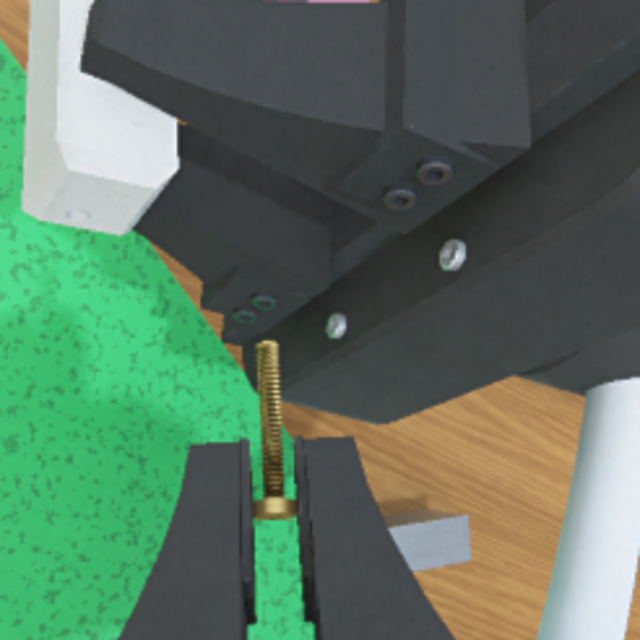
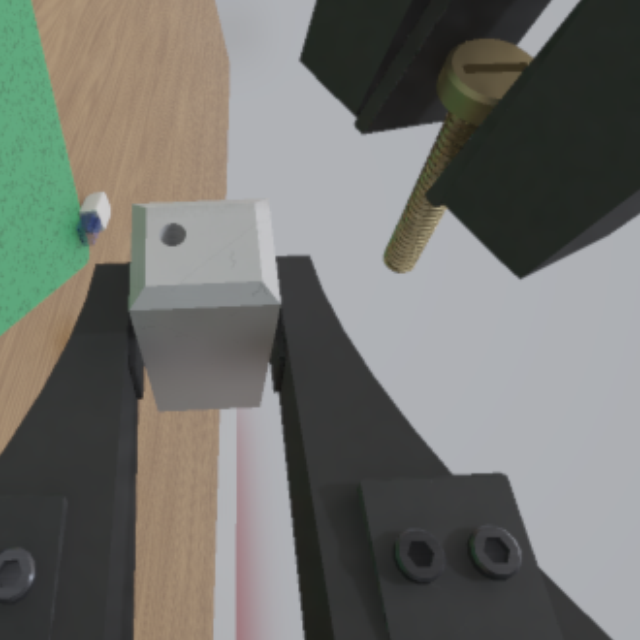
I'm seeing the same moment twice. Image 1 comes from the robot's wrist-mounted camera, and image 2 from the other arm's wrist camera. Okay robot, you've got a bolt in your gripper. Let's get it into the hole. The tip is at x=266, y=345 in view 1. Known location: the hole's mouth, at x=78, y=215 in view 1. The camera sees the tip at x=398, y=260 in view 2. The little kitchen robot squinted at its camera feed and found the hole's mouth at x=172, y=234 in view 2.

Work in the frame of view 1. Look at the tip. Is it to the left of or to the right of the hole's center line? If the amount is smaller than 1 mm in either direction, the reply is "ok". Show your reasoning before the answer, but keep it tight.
Tip at x=266, y=345, hole at x=78, y=215
Gap along the axis ≈ 25.9 mm
Pushed straight in, it lands at x=258, y=173
Its miss has a component of 180.3 px to the right
Scale that way ≈ 6.78 px/mm
Offset = 180.3 / 6.78 = 26.6 mm
Final answer: Right
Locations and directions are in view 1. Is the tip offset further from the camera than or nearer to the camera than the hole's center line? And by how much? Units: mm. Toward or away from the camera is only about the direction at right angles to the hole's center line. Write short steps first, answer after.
View 1: tip at x=266, y=345, hole at x=78, y=215
View 2: tip at x=398, y=260, hole at x=172, y=234
Let g be the gap along the axis, d the offset away from view 1's camera, and s the offset to the right in view 1
s ≈ 26.6 mm
In view 1 it looks 15.4 mm out along the axis: 0.88 g + 0.47 d - 0.05 s = 15.4
In view 2 it looks 20.0 mm across the axis (right is positive): -0.96 d + 0.29 s = 20.0
Solving: g = 25.8 mm, d = -12.8 mm
Final answer: 12.8 mm nearer
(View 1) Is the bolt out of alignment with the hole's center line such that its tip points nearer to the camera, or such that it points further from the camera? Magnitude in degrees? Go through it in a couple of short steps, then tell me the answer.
If it were straight, the bolt would be seen about 71° from end-on
It's seen about 70° from end-on
Its tail end leans 71 - 70 = 1° nearer to the camera, so its tip points further from the camera
Final answer: 1° further
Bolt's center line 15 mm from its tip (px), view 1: x=272, y=454
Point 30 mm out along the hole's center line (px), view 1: x=75, y=403
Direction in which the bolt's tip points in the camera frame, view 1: [-0.04, -0.96, 0.28]
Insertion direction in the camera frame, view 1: [-0.04, -0.96, 0.28]
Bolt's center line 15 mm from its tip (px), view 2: x=451, y=154
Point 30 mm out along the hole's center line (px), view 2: x=154, y=80
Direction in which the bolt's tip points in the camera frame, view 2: [0.01, 0.54, 0.84]
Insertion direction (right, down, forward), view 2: [0.01, 0.54, 0.84]
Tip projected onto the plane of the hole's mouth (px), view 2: x=347, y=360
